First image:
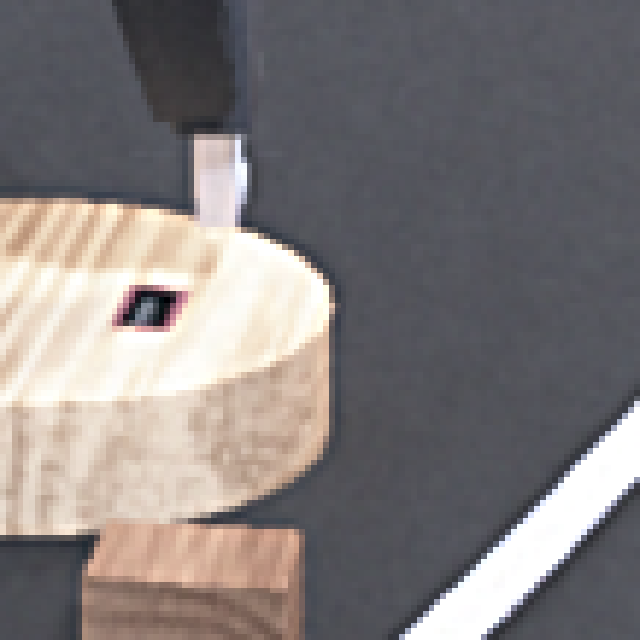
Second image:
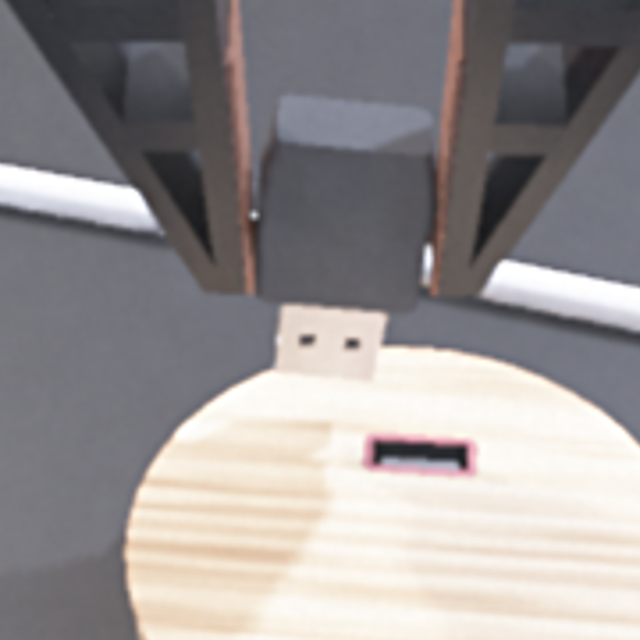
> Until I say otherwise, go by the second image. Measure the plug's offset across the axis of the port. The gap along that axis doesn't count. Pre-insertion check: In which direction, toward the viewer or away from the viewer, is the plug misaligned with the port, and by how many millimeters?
Away from the viewer, 6.1 mm
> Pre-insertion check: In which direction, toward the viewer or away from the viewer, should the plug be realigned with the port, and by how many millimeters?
Toward the viewer, 6.1 mm
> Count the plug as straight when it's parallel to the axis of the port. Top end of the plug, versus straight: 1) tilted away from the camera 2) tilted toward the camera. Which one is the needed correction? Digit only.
1
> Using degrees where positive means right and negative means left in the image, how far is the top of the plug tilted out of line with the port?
5°
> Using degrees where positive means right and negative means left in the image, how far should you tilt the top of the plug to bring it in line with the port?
-5°
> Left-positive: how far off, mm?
12.4 mm
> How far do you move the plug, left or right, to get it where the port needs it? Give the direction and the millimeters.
12.4 mm right
